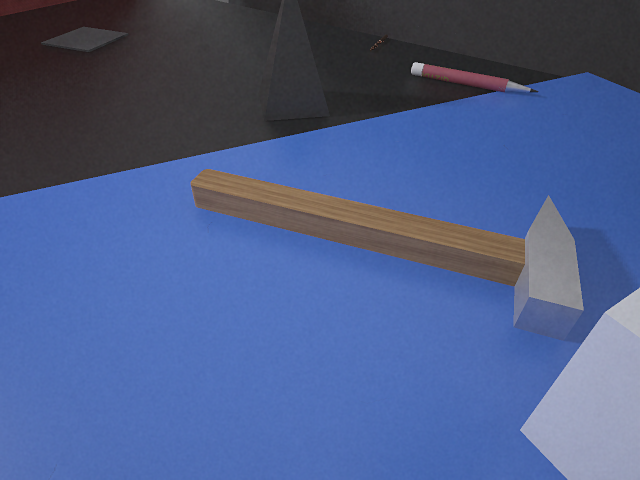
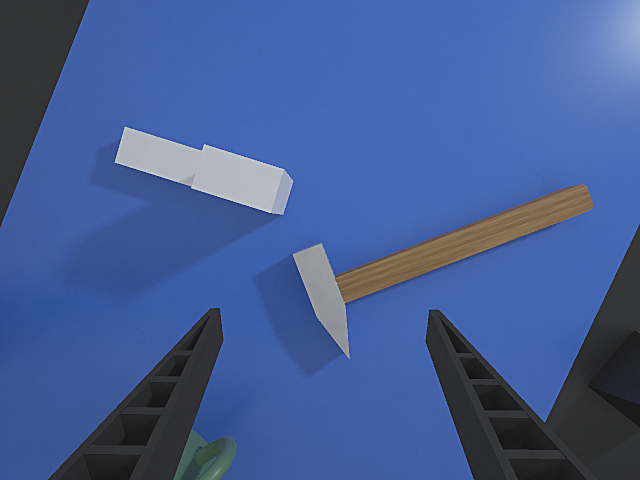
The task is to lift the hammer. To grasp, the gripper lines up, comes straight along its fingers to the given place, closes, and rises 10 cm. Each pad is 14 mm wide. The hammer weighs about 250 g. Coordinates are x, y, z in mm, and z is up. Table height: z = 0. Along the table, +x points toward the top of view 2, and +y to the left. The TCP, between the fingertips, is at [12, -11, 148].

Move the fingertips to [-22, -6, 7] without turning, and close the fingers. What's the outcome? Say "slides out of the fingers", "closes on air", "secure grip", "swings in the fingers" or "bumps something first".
secure grip

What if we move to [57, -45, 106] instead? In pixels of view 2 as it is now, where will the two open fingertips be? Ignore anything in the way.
[316, 206] and [479, 207]

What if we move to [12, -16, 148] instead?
[235, 324] and [441, 325]
